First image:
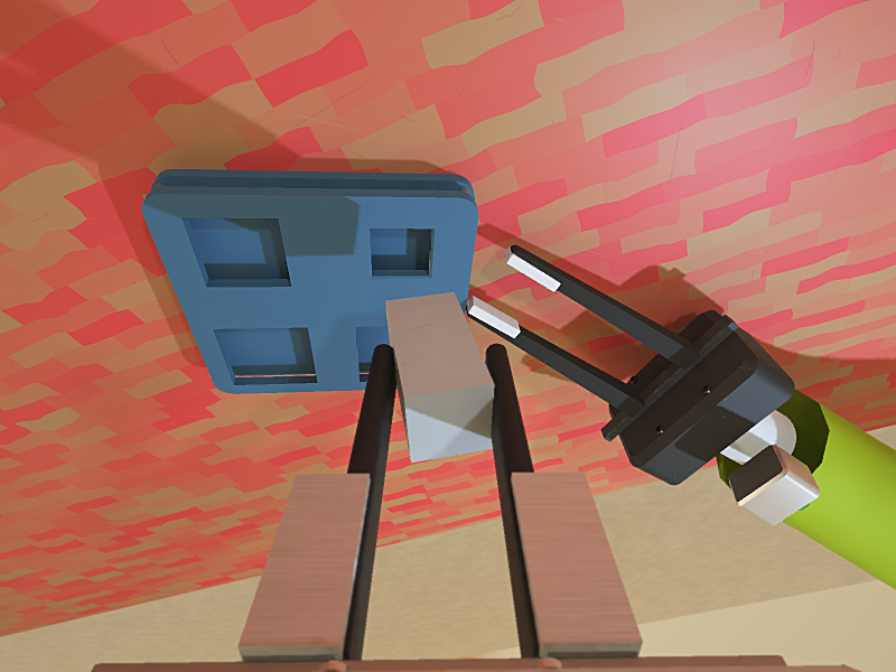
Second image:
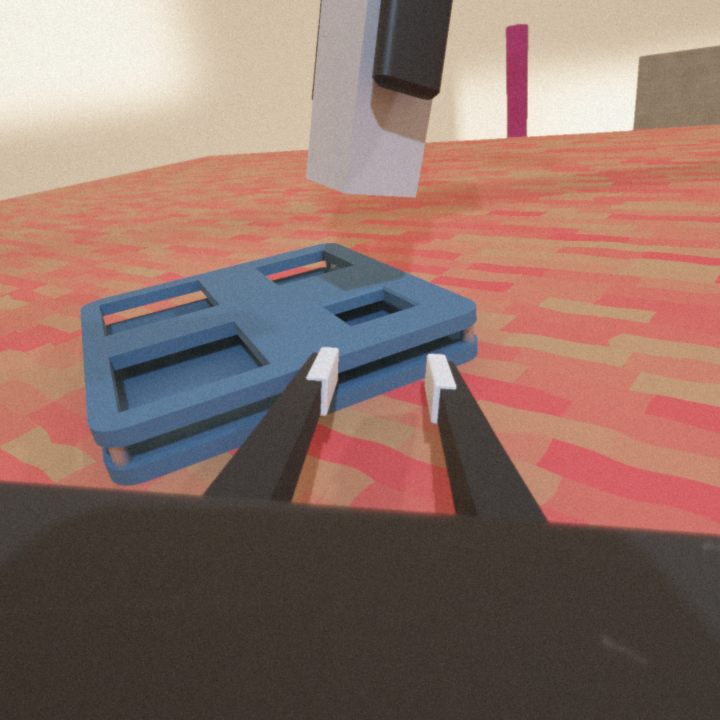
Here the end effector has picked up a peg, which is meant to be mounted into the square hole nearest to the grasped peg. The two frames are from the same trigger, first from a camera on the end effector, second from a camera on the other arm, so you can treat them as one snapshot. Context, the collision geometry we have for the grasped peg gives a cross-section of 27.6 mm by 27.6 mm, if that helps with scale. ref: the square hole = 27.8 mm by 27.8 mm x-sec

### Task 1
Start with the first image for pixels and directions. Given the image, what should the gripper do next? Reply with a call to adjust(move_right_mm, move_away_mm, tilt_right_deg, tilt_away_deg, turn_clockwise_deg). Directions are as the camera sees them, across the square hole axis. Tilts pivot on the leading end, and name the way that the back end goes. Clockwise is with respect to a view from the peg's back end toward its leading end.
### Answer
adjust(-7.0, -1.3, -6, 14, 4)
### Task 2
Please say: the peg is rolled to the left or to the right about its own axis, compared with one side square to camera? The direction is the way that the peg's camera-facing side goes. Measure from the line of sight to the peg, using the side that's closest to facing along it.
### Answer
Right
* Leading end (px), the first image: (422, 325)
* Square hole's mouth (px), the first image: (401, 254)
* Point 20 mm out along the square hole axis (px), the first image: (402, 283)
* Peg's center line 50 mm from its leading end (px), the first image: (445, 405)
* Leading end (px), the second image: (359, 187)
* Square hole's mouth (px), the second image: (368, 304)
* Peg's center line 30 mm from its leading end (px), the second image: (372, 90)
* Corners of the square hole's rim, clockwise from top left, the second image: (322, 304), (382, 286), (417, 304), (352, 325)
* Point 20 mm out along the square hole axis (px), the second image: (361, 254)
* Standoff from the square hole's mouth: 44.9 mm
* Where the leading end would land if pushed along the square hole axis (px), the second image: (375, 310)
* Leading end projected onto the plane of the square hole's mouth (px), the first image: (416, 256)
